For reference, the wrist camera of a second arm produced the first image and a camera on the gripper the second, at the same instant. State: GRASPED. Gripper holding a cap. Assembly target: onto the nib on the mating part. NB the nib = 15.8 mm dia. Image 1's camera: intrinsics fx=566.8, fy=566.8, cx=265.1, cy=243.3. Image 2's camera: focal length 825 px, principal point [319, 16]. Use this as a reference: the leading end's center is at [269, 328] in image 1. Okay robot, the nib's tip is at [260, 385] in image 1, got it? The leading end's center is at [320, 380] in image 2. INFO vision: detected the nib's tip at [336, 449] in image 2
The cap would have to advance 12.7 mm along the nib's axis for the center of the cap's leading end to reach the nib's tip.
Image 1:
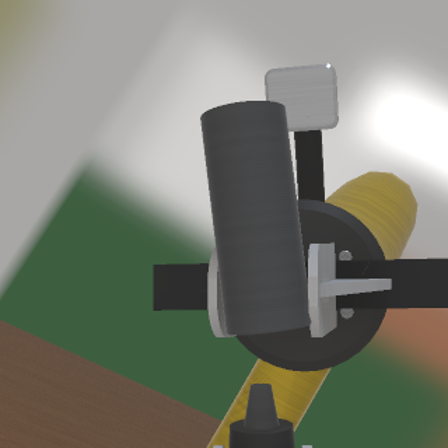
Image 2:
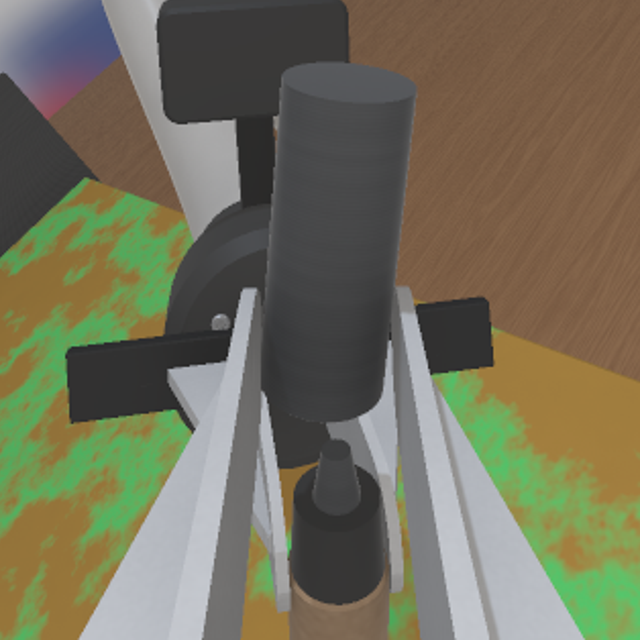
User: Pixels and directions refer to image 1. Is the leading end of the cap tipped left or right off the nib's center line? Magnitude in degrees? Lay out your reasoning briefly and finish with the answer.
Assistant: Leading end at [269, 328]
30 mm back along its center line: [253, 196]
If it were straight, that would be at [267, 195]
The difference has a component of 13.9 px left
At about 4.4 px/mm, that's 13.9 / 4.4 = 3.2 mm
Its back end leans asin(3.2 / 30) = 6° that way, so its leading end points right
Answer: 6° right
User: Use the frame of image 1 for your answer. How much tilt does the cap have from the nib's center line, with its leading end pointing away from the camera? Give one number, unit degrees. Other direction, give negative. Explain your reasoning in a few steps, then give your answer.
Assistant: If it were straight, the cap would be seen about 85° from end-on
It's seen about 84° from end-on
Its back end leans 85 - 84 = 1° toward the camera, so its leading end points away from the camera
Answer: 1
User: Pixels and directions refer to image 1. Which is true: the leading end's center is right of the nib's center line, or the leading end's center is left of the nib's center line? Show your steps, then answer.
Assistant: Leading end at [269, 328], nib at [260, 385]
Gap along the axis ≈ 12.7 mm
Pushed straight on, it lands at [270, 385]
Its miss has a component of 9.6 px right
Scale that way ≈ 4.47 px/mm
Offset = 9.6 / 4.47 = 2.1 mm
Answer: Right
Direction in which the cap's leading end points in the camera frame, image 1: [0.12, 0.99, -0.04]
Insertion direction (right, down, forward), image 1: [0.02, 1.00, -0.06]
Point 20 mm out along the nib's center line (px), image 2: [334, 340]
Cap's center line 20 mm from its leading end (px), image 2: [332, 264]
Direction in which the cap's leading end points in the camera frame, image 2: [-0.08, 0.97, 0.21]
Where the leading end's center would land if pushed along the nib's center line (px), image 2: [322, 448]
